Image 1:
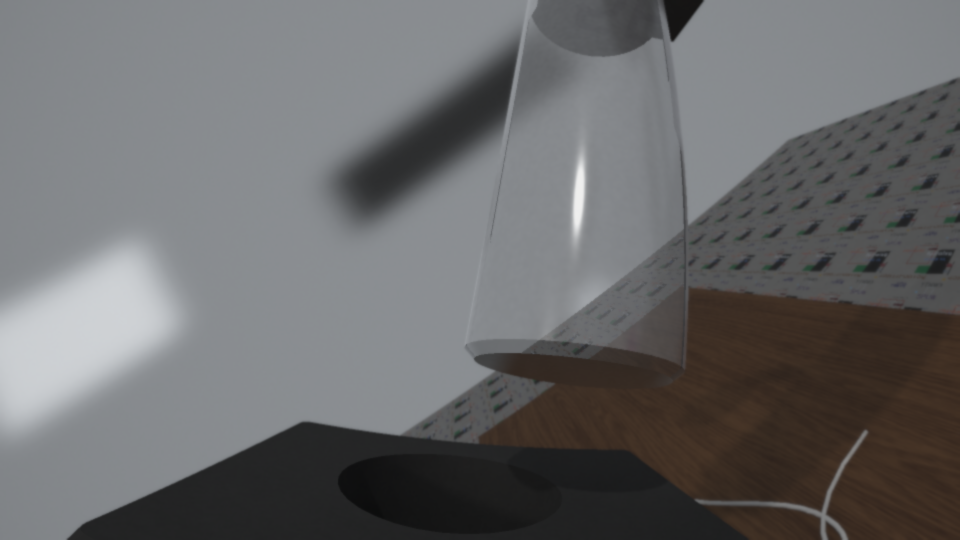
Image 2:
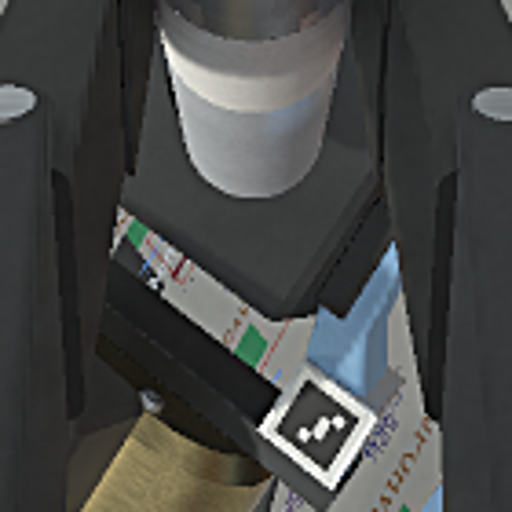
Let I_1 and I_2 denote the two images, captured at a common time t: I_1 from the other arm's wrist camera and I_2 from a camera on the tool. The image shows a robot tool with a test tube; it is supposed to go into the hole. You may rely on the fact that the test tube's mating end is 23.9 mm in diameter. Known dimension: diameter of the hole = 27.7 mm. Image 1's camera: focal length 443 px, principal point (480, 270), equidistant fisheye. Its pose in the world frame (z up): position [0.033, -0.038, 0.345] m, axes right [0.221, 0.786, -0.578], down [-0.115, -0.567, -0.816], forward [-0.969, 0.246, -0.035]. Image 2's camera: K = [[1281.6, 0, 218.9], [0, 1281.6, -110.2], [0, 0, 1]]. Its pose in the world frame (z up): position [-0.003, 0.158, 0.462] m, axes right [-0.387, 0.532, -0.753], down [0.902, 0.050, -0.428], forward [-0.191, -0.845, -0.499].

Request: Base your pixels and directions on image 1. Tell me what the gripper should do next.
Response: Tilt the test tube's tail end 4° left and 12° towards the camera, pivoting on its tip. Move the test tube 12.8 mm left and 5.6 mm away from the camera. Then push it straight in.
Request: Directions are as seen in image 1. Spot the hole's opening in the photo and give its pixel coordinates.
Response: (450, 485)
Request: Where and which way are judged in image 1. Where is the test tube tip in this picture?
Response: (572, 374)
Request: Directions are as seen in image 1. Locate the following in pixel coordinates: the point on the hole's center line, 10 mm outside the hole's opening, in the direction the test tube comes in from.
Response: (456, 409)
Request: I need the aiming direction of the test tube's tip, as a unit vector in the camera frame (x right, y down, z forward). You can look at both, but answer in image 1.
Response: [-0.17, 0.93, -0.33]
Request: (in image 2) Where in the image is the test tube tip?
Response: (253, 129)
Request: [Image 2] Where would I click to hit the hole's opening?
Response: (237, 73)
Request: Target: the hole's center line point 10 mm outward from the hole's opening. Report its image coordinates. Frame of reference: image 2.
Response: (226, 64)
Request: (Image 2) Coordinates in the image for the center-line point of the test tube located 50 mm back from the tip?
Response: (253, 46)
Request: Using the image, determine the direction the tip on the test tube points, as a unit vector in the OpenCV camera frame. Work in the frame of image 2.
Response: [0.02, 0.40, 0.92]
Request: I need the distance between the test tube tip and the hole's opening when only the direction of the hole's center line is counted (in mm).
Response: 15.9 mm
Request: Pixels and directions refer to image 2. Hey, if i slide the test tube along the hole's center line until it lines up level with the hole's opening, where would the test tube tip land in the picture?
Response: (269, 139)
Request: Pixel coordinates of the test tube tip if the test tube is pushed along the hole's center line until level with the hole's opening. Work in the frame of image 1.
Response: (556, 511)
